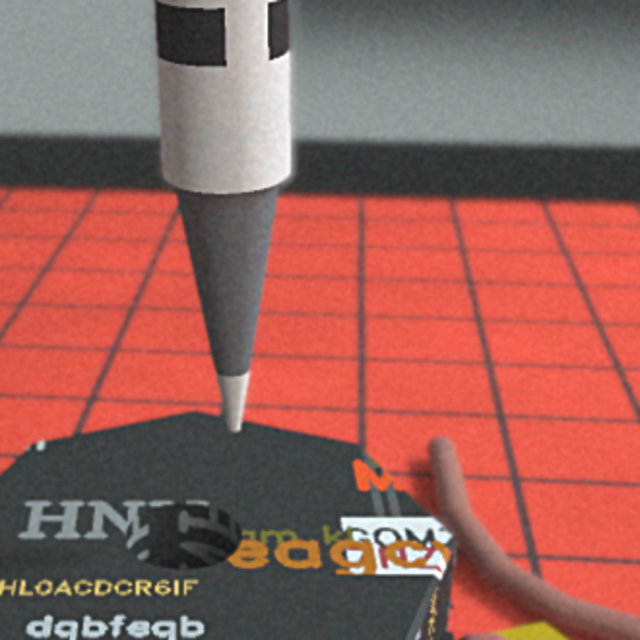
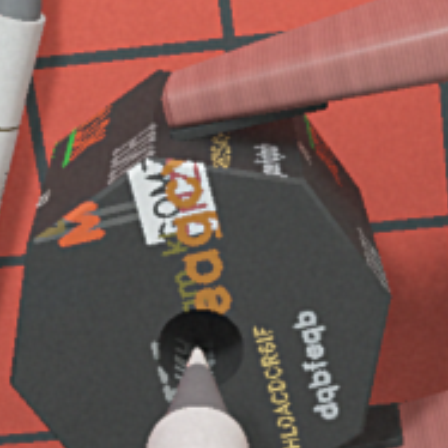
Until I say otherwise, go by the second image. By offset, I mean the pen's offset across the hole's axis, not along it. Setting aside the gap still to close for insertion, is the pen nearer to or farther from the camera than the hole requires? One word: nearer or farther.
nearer
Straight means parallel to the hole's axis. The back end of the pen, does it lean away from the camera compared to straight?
Yes
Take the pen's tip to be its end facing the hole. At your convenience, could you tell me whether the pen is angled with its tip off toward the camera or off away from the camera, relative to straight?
Toward
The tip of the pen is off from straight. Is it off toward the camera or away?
toward
